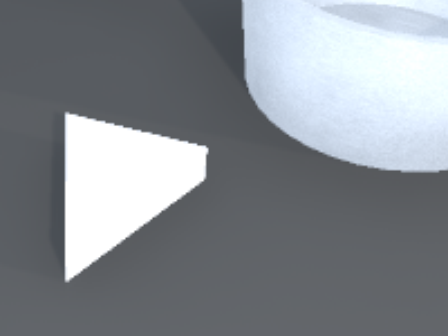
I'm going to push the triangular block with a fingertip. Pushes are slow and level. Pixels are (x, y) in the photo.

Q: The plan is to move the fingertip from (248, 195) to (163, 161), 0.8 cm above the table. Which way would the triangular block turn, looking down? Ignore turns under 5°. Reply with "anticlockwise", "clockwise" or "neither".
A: anticlockwise
